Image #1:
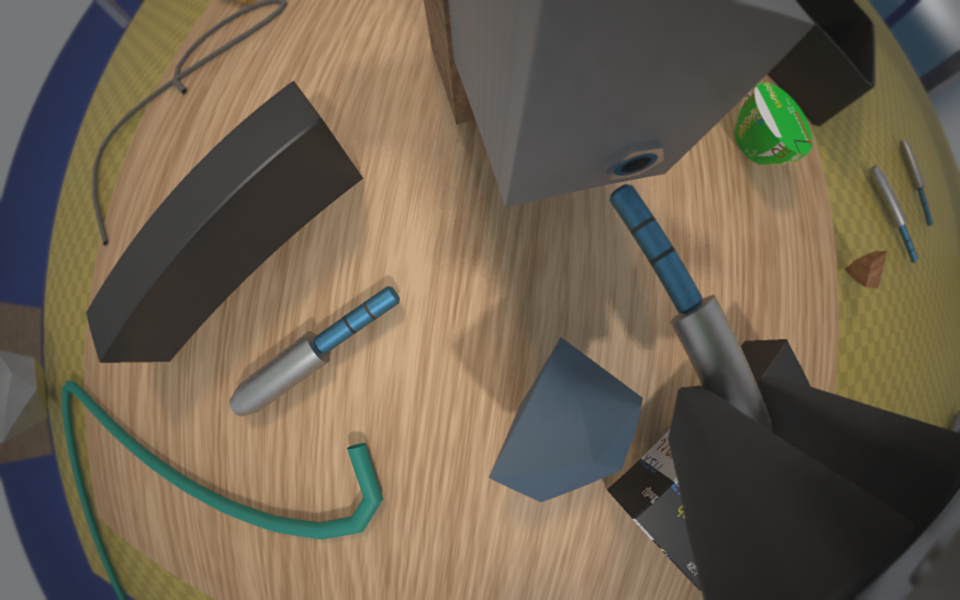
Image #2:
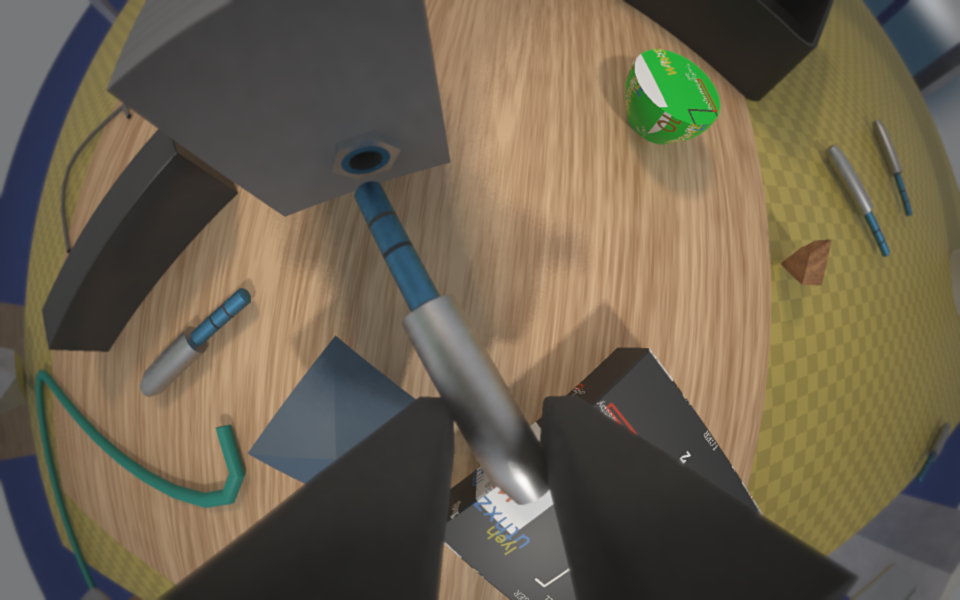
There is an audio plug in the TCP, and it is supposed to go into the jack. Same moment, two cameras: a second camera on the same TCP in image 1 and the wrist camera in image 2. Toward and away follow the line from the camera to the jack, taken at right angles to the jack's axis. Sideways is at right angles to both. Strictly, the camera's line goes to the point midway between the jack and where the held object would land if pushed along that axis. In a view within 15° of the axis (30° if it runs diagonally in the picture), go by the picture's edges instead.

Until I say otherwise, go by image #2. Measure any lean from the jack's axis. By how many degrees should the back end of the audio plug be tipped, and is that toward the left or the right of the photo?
12.7°, toward the left.
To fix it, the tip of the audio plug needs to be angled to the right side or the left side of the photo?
It needs to be angled to the right side.
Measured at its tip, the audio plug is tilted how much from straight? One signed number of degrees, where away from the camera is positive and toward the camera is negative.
+6.3°
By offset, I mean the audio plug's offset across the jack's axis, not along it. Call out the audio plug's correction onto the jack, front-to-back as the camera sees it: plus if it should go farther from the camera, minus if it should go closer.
-7.3 mm
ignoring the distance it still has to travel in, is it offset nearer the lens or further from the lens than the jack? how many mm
further from the lens, 7.3 mm
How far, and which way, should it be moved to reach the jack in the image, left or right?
1.0 mm right
